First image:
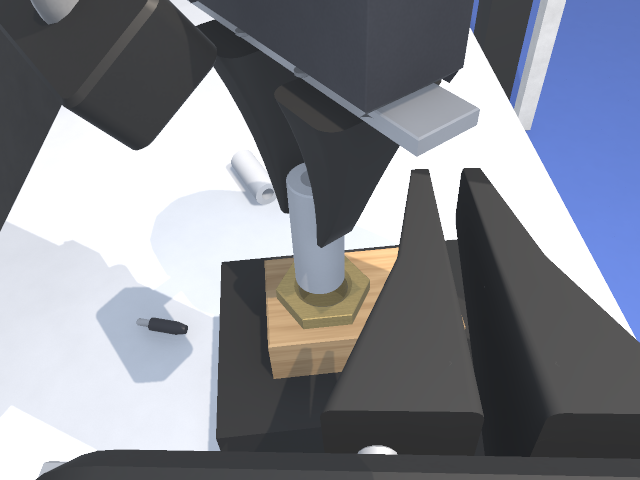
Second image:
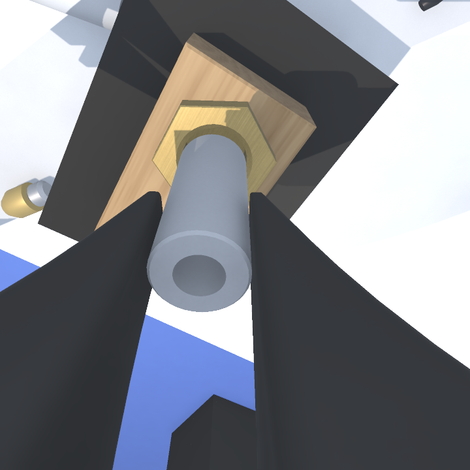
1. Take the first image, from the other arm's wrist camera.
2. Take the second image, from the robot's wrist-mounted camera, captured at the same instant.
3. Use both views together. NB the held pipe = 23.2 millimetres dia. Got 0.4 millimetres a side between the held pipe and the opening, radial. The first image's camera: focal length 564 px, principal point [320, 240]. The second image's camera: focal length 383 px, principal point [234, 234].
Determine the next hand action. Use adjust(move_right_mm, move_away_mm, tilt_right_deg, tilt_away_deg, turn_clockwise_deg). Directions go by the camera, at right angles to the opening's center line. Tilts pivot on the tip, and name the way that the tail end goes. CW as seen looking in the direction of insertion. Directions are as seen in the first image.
adjust(1.2, 0.9, 0, 0, 0)
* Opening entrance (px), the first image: [323, 284]
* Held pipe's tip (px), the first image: [320, 274]
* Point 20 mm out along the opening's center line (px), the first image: [321, 256]
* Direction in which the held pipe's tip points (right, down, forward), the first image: [0.03, 0.70, 0.72]
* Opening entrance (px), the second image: [214, 161]
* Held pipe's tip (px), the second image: [212, 166]
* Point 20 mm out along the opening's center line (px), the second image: [211, 186]
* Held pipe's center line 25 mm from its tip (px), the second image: [208, 201]
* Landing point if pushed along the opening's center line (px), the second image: [214, 158]
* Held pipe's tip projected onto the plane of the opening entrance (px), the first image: [320, 285]

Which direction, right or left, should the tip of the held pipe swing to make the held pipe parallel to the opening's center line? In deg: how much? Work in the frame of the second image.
0°

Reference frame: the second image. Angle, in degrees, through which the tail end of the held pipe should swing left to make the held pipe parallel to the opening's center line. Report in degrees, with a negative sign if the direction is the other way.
0
